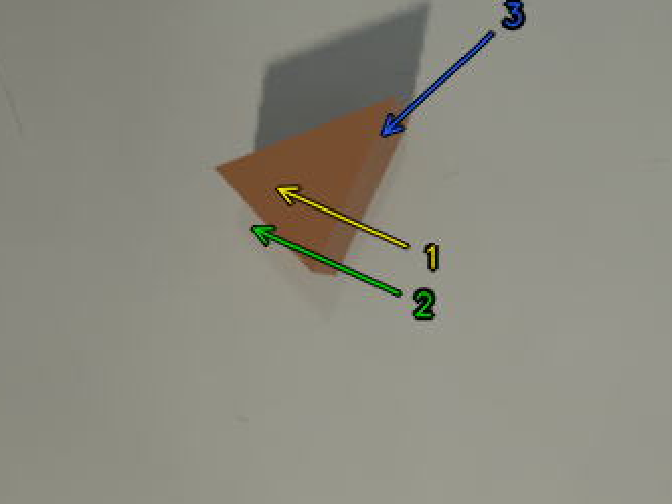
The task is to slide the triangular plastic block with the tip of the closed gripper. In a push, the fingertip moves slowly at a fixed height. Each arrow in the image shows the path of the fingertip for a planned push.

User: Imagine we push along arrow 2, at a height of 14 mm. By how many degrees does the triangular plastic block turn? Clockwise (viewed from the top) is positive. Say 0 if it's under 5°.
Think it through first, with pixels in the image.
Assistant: The push goes from (398, 293) to (254, 228).
In the image, it goes mostly left.
The center of mass is at (320, 185).
The push's line passes below the center of mass.
Pushing left, below the center of mass, turns it clockwise.
Answer: 56
